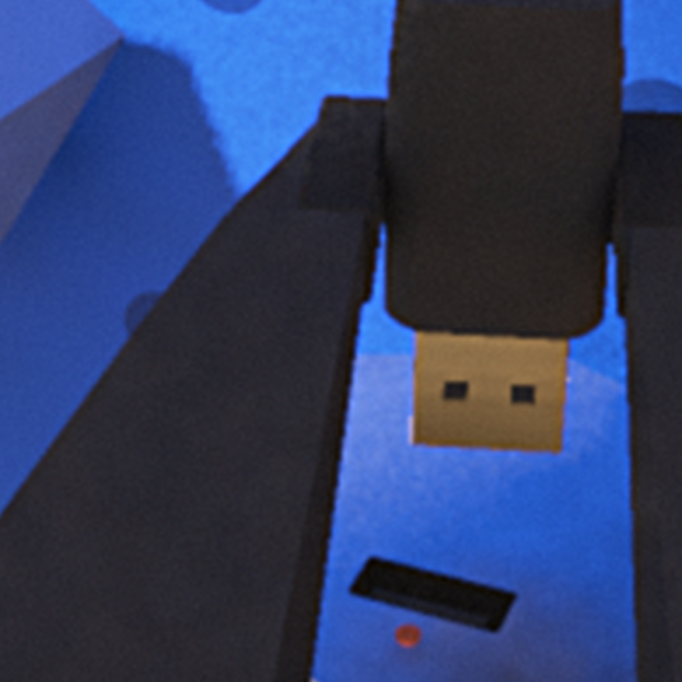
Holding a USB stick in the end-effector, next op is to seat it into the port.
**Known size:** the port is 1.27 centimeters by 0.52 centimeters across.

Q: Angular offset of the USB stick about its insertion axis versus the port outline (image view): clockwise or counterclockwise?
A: counterclockwise
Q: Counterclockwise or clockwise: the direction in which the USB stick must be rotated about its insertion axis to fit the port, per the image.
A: clockwise
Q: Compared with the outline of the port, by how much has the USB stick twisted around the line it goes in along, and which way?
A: Anticlockwise, 17°.
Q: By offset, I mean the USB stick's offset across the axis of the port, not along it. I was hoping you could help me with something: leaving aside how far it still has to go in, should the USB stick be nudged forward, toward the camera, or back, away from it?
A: forward
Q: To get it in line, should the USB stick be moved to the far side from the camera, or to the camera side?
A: To the camera side, 9.0 mm.
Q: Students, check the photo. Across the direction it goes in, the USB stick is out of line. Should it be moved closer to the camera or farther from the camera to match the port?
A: Closer
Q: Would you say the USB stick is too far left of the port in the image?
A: No
